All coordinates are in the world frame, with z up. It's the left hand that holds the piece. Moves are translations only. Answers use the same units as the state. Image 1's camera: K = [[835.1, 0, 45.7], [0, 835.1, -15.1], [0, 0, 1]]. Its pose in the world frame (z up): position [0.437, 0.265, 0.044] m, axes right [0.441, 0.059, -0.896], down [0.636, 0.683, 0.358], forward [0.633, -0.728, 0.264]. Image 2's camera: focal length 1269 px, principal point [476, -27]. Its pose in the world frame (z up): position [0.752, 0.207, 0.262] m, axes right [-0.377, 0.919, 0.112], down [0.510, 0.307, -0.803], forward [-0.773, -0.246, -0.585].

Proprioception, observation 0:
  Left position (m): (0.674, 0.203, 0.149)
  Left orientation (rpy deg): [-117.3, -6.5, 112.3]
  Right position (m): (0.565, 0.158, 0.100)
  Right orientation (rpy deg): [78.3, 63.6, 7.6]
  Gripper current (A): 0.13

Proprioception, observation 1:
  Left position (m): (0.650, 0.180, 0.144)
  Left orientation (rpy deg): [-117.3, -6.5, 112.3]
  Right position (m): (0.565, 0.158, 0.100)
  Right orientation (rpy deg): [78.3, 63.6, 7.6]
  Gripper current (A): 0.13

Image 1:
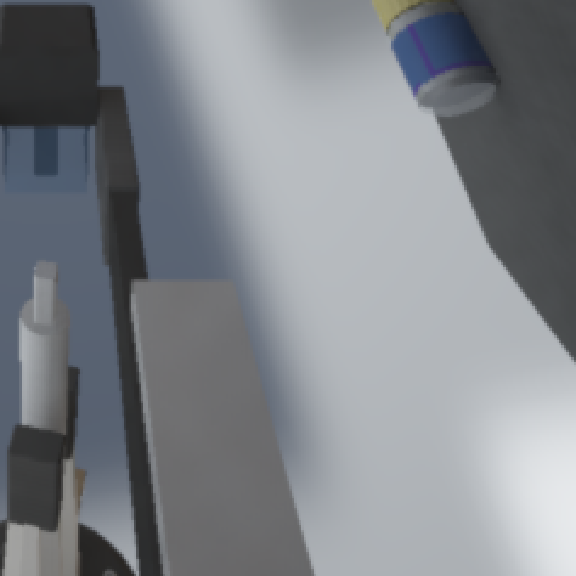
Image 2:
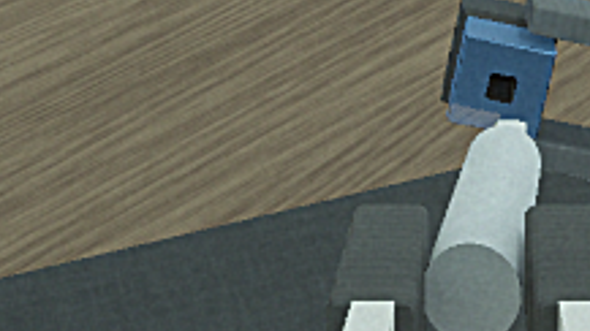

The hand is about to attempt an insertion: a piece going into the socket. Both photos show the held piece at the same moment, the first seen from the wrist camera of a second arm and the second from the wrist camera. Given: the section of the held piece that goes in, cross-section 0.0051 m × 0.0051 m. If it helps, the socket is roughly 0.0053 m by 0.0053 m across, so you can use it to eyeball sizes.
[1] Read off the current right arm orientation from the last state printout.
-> [78.3, 63.6, 7.6]

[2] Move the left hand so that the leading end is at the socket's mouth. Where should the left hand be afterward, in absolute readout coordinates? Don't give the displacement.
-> (0.626, 0.171, 0.131)
